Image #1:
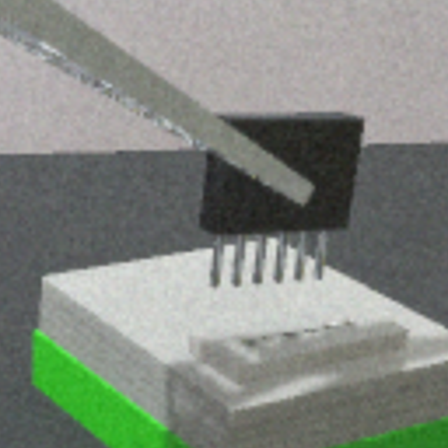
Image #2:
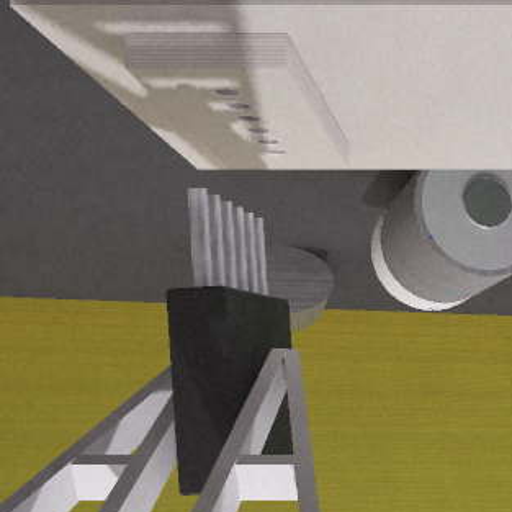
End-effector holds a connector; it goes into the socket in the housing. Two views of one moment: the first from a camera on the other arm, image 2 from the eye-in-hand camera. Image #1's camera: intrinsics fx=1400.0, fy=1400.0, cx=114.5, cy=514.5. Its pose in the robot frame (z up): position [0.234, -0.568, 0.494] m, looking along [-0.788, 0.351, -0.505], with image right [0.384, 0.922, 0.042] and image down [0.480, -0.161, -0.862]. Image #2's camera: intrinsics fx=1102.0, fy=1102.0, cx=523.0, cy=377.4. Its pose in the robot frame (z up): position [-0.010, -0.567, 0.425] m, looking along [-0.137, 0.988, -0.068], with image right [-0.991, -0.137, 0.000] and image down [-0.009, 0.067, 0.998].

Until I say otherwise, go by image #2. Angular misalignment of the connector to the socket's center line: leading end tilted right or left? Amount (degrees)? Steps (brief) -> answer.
Leading end at (228, 205)
20 mm back along its center line: (239, 375)
If it were straight, that would be at (225, 375)
The difference has a component of 14.1 px right
At about 8.85 px/mm, that's 14.1 / 8.85 = 1.6 mm
Its back end leans asin(1.6 / 20) = 5° that way, so its leading end points left
Answer: Left, 5°
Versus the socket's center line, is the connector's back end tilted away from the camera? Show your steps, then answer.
If it were straight, the connector would be seen about 78° from end-on
It's seen about 82° from end-on
Its back end leans 82 - 78 = 4° away from the camera, so its leading end points towards the camera
Answer: Yes
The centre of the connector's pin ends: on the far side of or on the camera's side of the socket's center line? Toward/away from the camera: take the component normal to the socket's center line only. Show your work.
Image #2: leading end at (228, 205), socket at (253, 126)
Image #1: leading end at (267, 282), socket at (300, 332)
Let g be the gap along the axis, d the offset away from image #2's camera, and s the offset to the right in image #2
s ≈ -2.8 mm
In image #2 it looks 9.2 mm out along the axis: 0.96 g + 0.28 d = 9.2
In image #1 it looks -7.6 mm across the axis (right is positive): 0.91 d - 0.42 s = -7.6
Solving: g = 12.4 mm, d = -9.6 mm
Answer: Camera's side
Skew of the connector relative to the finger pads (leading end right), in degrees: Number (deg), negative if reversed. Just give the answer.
-3
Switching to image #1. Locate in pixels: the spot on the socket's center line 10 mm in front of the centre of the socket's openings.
(305, 285)
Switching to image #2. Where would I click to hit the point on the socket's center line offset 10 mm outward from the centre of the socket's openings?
(252, 204)
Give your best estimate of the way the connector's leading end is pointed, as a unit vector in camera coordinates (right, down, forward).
[-0.06, -1.00, -0.02]
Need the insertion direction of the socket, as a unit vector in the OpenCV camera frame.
[0.00, -1.00, 0.07]
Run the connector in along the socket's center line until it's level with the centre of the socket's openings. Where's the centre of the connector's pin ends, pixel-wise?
(230, 101)
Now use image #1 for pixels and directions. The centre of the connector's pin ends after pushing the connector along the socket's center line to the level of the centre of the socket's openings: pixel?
(261, 340)
